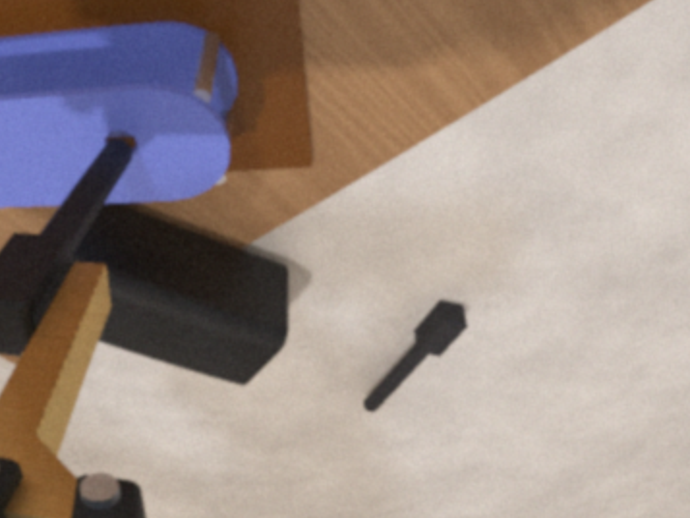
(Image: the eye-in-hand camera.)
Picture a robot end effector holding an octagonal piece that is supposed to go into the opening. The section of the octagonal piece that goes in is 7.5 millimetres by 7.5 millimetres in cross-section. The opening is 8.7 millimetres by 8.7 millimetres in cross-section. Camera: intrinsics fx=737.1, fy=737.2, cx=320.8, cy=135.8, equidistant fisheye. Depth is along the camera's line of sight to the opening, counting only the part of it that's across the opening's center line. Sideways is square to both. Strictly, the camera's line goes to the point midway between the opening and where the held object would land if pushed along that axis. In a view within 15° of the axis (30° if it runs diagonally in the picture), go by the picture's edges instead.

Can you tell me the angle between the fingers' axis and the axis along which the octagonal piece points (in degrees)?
0
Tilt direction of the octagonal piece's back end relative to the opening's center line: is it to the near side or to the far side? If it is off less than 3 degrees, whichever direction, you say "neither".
Near side
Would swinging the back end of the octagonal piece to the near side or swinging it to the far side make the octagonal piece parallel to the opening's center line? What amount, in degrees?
18 degrees to the far side
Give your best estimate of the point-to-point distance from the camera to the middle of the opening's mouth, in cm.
19.6 cm
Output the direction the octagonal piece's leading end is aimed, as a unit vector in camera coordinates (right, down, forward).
[0.00, -0.34, 0.94]
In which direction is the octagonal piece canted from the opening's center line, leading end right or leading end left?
Right
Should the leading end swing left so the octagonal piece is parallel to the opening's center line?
Yes
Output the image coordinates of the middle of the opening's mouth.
(120, 143)
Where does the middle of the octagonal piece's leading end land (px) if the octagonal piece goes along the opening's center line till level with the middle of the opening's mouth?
(120, 143)
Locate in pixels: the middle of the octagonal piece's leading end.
(118, 152)
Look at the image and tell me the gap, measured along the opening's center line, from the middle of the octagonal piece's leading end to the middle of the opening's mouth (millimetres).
3
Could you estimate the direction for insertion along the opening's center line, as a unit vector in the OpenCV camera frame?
[-0.02, -0.64, 0.77]
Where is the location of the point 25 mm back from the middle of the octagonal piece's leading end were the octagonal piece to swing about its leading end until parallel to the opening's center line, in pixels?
(99, 222)
